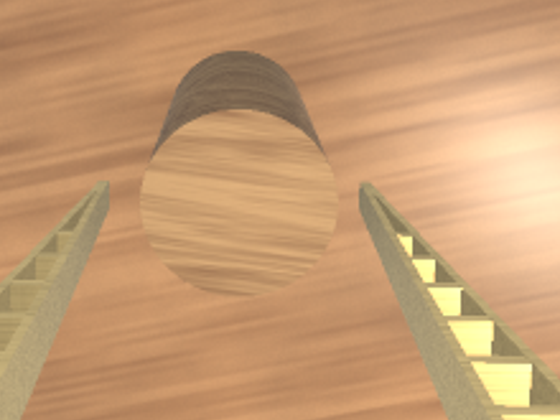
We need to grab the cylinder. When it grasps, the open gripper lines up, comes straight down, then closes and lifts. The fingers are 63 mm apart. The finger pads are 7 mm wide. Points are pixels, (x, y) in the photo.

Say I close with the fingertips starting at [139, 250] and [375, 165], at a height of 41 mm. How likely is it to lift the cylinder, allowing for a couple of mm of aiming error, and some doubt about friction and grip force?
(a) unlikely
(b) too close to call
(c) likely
b
